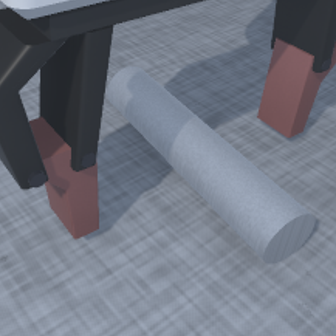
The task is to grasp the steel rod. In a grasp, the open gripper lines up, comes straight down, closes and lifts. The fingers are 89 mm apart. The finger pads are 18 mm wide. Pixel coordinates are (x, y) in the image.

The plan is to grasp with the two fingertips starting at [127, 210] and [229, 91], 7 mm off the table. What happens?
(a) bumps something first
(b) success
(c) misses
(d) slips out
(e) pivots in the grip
b
